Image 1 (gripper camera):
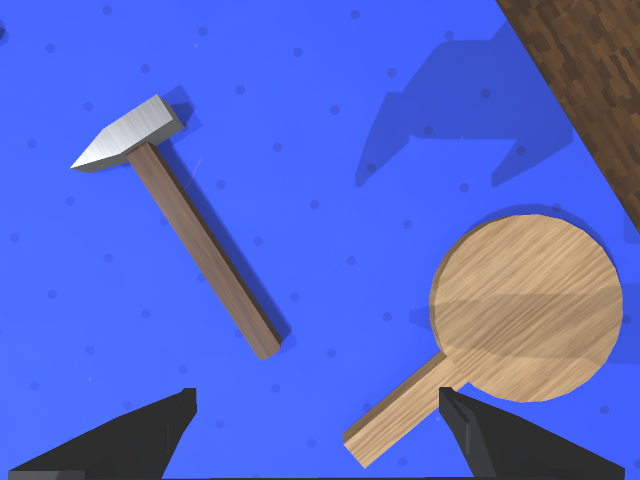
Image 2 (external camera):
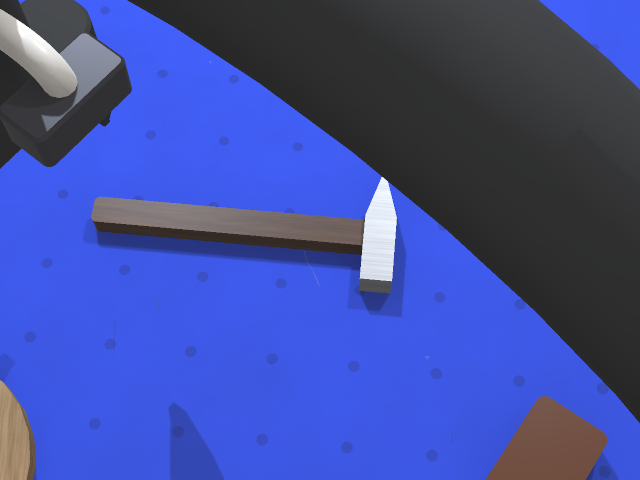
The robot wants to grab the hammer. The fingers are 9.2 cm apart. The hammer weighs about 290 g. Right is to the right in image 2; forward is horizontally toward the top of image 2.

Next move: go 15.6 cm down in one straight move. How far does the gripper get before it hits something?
About 13.5 cm
